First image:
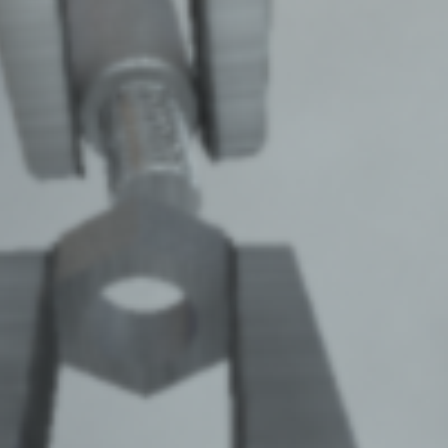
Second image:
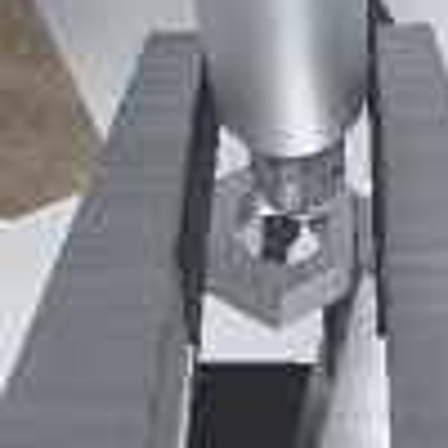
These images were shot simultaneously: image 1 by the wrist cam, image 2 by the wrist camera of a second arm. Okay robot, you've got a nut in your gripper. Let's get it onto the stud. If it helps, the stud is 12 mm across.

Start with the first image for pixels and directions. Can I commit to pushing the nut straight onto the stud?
No. Tilt the nut's back end 7° right and 3° to the far side, pivoting on its leading end. Move the nut 3.0 mm right. Then guide it straight on.
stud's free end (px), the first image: (157,205)
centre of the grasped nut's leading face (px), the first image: (144,269)
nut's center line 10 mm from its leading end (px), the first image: (142,322)
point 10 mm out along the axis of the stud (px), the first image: (167,253)
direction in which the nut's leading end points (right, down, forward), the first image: [-0.02, -0.51, 0.86]
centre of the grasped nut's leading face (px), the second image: (281,219)
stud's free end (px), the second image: (299,175)
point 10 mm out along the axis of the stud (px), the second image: (303,210)
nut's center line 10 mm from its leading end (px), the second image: (276,254)
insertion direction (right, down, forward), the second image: [-0.01, -0.61, -0.79]
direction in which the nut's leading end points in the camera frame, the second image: [0.12, -0.65, -0.75]
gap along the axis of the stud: 12.6 mm
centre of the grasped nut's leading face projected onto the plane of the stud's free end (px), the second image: (276,176)
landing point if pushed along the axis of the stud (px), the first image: (134,207)
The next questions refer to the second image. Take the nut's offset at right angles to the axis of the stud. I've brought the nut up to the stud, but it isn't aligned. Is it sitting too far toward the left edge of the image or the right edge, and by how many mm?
The left edge, 3.0 mm
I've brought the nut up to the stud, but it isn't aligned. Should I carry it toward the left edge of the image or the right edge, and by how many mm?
The right edge, 3.0 mm
